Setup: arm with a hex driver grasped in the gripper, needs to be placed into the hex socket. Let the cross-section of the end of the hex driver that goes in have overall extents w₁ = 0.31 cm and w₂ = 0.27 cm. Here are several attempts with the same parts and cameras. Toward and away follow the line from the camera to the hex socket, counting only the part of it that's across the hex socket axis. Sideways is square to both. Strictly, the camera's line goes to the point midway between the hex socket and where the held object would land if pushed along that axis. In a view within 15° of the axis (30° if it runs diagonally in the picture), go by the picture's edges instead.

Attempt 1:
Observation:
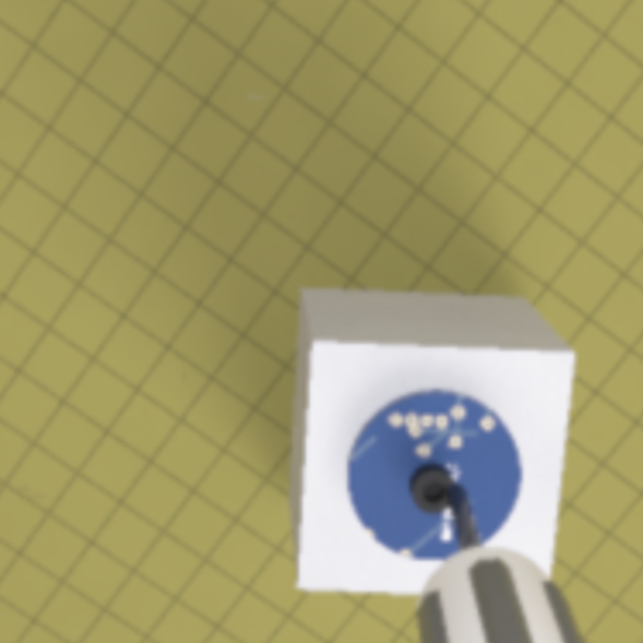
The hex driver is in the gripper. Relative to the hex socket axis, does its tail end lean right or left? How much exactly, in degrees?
Left, 3°

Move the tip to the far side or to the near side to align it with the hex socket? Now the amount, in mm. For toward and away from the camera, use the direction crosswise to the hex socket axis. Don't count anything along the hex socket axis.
Far side, 0.9 mm

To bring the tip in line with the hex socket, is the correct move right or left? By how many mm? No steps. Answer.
Left, 3.1 mm
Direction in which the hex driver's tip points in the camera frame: [0.05, -0.33, 0.94]

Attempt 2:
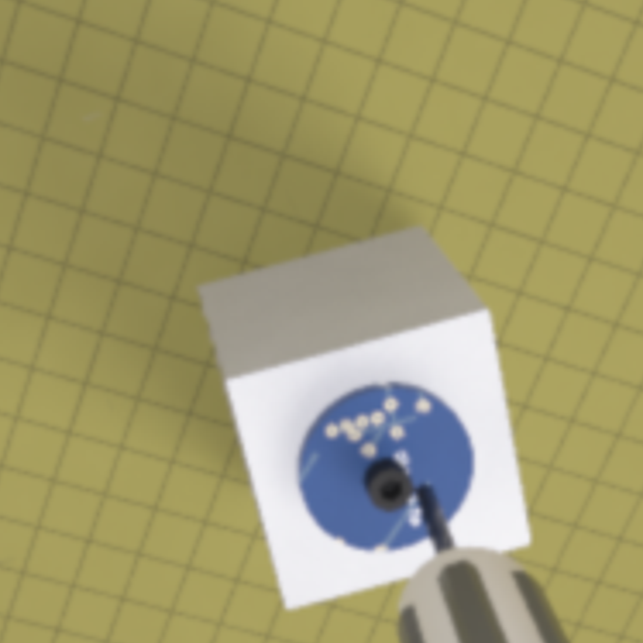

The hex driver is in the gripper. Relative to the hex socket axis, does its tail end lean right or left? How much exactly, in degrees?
Left, 2°

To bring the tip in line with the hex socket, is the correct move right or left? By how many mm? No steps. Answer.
Left, 4.3 mm
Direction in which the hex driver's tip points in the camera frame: [0.00, -0.33, 0.94]

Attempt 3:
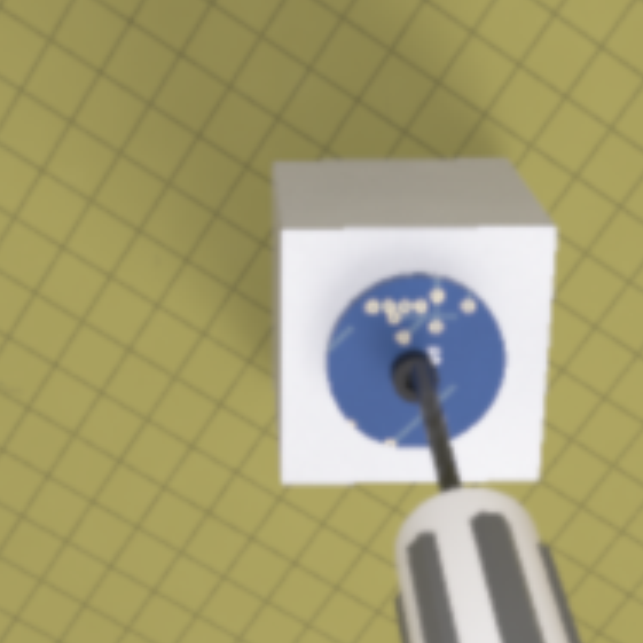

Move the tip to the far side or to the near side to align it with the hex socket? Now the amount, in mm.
Far side, 3.7 mm

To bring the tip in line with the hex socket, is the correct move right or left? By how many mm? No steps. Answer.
Left, 1.3 mm
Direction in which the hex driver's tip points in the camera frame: [-0.01, -0.53, 0.85]

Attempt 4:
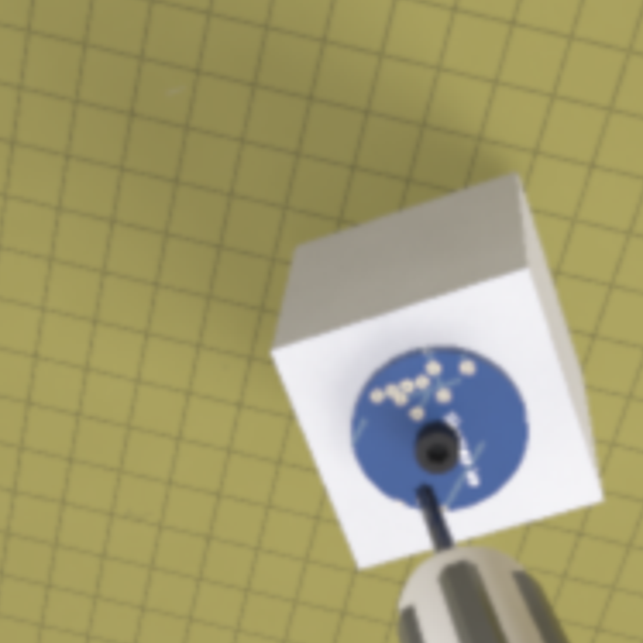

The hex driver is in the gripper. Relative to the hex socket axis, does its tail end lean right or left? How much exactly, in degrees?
Right, 7°

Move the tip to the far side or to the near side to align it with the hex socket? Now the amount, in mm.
Near side, 3.5 mm

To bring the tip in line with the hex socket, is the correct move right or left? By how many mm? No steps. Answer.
Right, 1.8 mm
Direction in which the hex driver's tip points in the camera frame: [0.00, -0.33, 0.94]

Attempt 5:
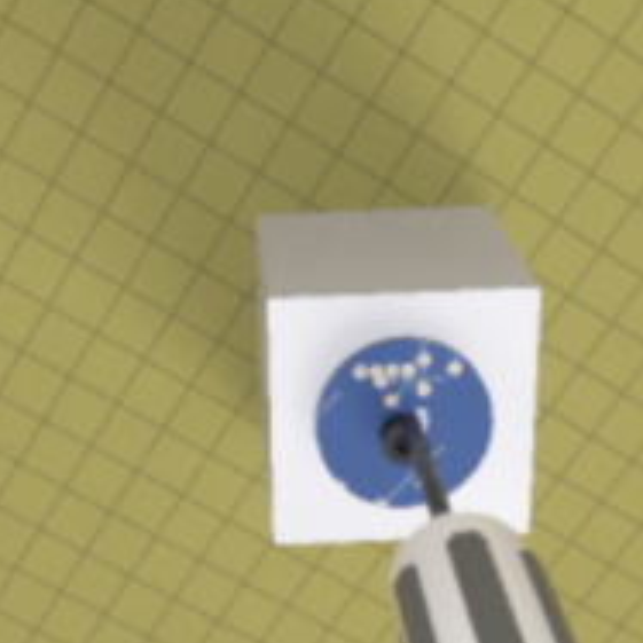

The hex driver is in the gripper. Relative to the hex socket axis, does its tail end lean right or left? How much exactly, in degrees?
0°

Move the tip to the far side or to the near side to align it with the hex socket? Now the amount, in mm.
Far side, 4.8 mm

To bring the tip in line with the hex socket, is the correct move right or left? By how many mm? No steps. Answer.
Left, 1.8 mm
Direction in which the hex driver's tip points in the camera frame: [-0.03, -0.45, 0.89]
